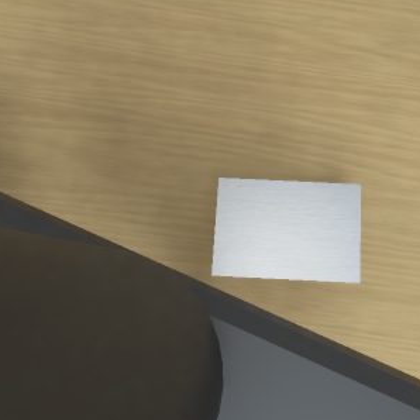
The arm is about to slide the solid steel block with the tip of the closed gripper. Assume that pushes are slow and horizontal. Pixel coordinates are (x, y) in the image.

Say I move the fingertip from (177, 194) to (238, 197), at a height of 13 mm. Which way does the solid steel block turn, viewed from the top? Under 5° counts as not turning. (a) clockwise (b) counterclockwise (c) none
a
